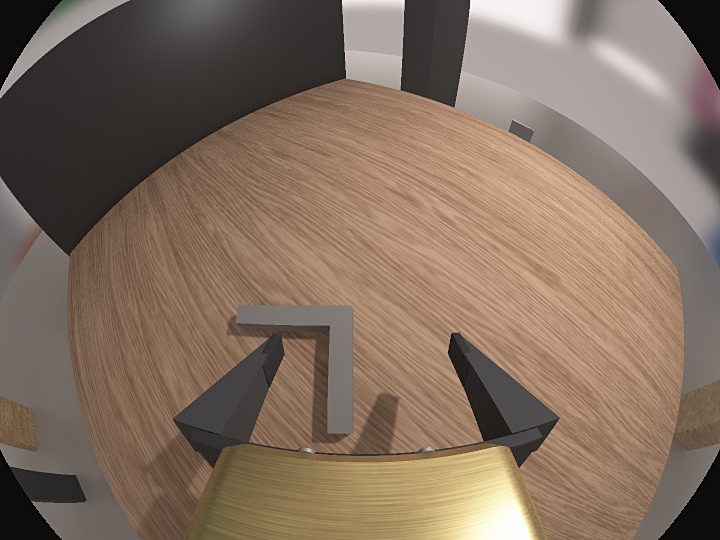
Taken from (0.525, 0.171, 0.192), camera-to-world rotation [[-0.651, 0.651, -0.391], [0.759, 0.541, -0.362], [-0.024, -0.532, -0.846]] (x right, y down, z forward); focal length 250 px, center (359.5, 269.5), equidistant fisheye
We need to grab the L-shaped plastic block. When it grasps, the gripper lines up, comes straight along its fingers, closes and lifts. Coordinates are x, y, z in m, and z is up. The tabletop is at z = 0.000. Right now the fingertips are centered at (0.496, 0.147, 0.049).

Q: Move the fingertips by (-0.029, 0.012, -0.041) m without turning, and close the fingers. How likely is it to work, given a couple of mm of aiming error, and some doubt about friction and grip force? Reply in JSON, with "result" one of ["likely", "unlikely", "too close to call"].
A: {"result": "unlikely"}

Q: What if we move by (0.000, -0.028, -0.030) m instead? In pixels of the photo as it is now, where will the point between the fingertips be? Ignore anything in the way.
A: (336, 333)

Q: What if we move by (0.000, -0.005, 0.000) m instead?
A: (359, 341)
